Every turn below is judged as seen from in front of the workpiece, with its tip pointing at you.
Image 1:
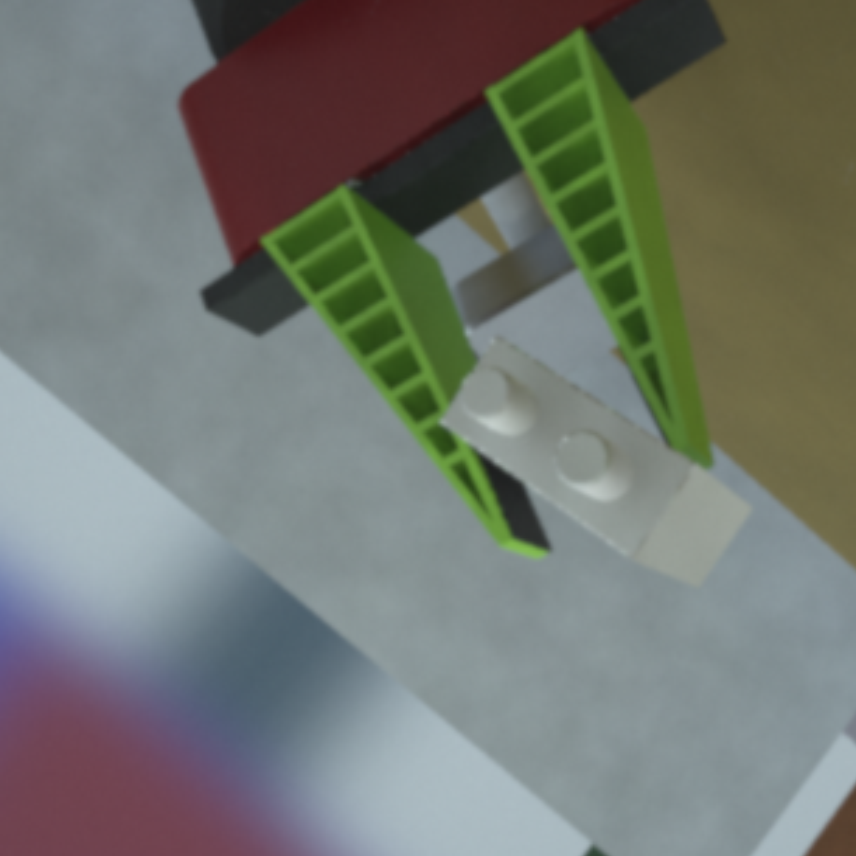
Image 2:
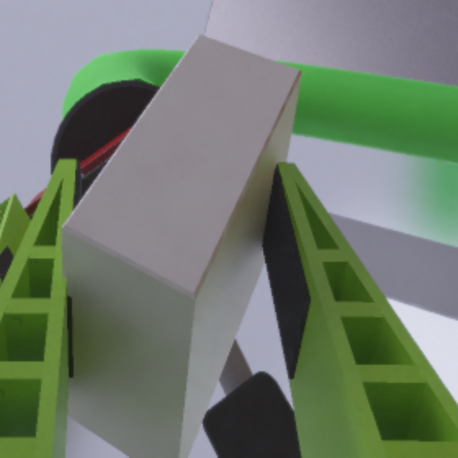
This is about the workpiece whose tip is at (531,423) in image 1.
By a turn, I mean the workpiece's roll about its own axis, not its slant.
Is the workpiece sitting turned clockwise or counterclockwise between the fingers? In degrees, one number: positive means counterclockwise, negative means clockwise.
29
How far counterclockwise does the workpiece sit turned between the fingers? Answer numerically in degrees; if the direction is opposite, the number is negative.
29
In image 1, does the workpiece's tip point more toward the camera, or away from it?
toward
